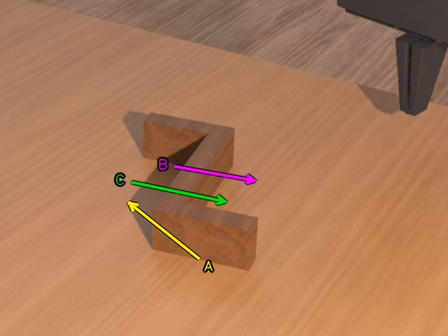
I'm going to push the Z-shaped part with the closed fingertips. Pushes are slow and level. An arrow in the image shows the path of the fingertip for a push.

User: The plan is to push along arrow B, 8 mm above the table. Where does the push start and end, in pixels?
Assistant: From [174, 166] to [254, 180]

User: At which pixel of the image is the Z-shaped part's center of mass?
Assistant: [195, 185]

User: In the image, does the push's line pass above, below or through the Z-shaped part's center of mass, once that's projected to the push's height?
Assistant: Above it

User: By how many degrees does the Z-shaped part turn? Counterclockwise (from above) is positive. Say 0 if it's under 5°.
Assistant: -33
